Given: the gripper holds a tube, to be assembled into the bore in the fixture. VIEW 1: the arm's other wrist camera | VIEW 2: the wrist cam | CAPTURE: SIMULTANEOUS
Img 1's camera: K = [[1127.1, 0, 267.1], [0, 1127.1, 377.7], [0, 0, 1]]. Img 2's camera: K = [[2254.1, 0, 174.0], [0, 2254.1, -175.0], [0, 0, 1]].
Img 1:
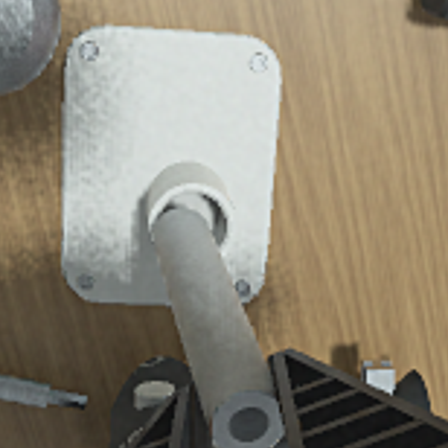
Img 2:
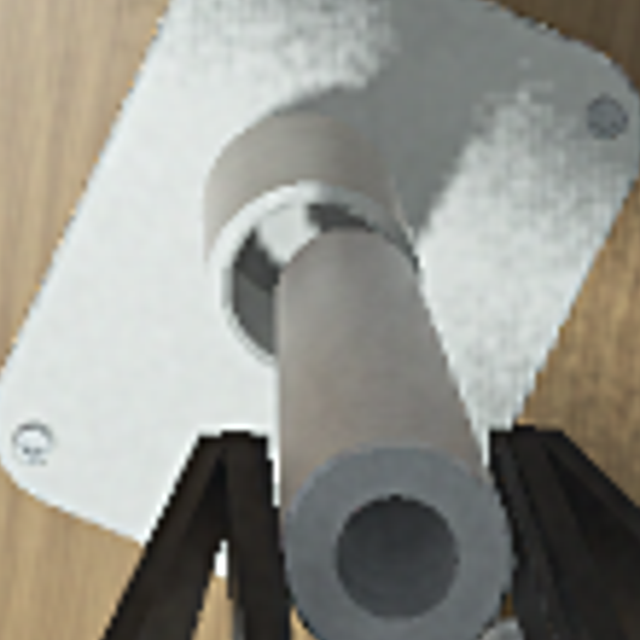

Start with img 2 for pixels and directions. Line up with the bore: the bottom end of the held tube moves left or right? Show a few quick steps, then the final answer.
Tip at (348, 301), bore at (313, 288)
Gap along the axis ≈ 2.9 mm
Pushed straight in, it lands at (346, 289)
Its miss has a component of 32.1 px right
Scale that way ≈ 11.66 px/mm
Offset = 32.1 / 11.66 = 2.8 mm
Final answer: Left

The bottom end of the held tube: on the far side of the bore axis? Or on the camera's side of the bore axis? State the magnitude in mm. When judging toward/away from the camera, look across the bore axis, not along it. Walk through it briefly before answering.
Img 2: tip at (348, 301), bore at (313, 288)
Img 1: tip at (181, 235), bore at (193, 227)
Let g be the gap along the axis, d the offset away from img 2's camera, and s the offset to the right in img 2
s ≈ 2.8 mm
In img 2 it looks 1.5 mm out along the axis: 0.35 g + 0.94 d - 0.02 s = 1.5
In img 1 it looks 1.1 mm out along the axis: 0.26 g - 0.9 d + 0.33 s = 1.1
Solving: g = 2.8 mm, d = 0.6 mm
Final answer: Far side, 0.6 mm

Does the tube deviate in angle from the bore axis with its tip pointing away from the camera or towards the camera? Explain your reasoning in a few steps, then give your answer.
If it were straight, the tube would be seen about 21° from end-on
It's seen about 11° from end-on
Its tail end leans 21 - 11 = 10° towards the camera, so its tip points away from the camera
Final answer: Away
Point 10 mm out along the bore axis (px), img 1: (195, 240)
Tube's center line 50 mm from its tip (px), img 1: (223, 353)
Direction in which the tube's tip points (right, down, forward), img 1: [-0.21, -0.51, 0.84]
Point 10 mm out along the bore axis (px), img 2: (320, 331)
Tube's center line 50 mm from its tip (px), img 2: (376, 450)
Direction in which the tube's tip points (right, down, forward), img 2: [0.04, 0.03, 1.00]
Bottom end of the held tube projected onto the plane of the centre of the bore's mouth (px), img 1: (180, 231)

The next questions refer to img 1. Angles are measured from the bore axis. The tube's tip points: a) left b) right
a
